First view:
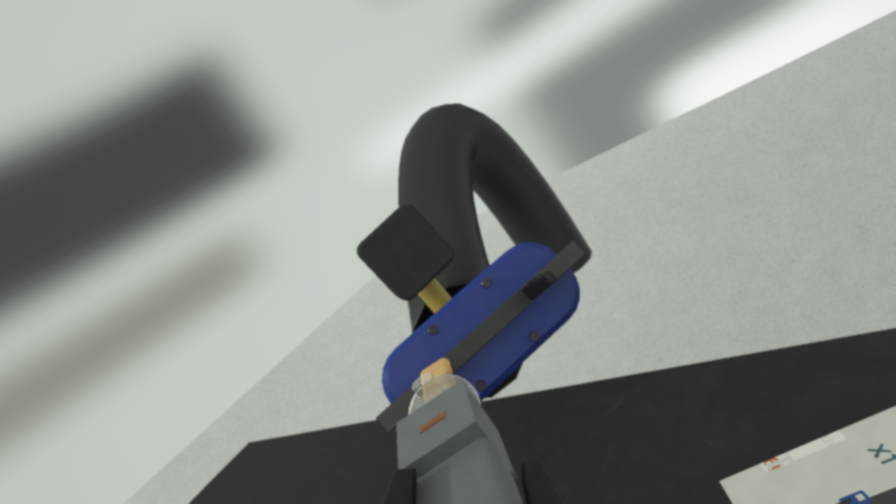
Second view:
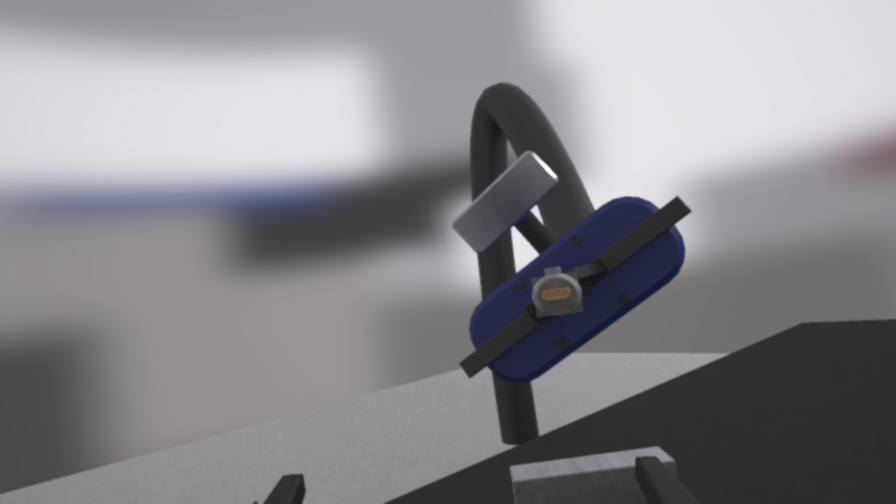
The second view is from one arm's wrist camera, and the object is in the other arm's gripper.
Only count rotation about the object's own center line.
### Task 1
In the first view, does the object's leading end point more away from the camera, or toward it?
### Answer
away

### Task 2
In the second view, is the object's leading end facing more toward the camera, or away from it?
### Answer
toward

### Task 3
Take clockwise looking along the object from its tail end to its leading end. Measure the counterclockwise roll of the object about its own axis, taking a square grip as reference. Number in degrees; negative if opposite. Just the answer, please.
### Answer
29.3
